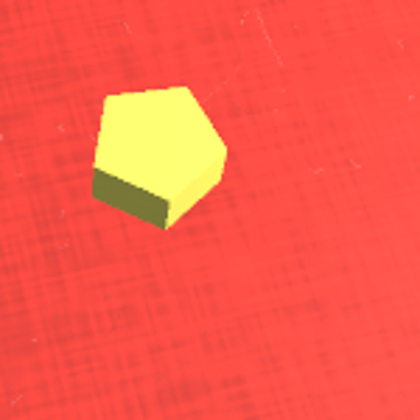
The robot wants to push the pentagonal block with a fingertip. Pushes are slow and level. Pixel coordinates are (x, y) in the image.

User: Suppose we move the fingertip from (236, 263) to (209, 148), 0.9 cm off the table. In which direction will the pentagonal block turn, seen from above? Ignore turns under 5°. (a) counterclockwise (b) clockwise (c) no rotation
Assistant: a

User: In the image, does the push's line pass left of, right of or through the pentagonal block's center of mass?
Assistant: Right of it

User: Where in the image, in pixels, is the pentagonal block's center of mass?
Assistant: (154, 155)

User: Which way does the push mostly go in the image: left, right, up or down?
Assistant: up
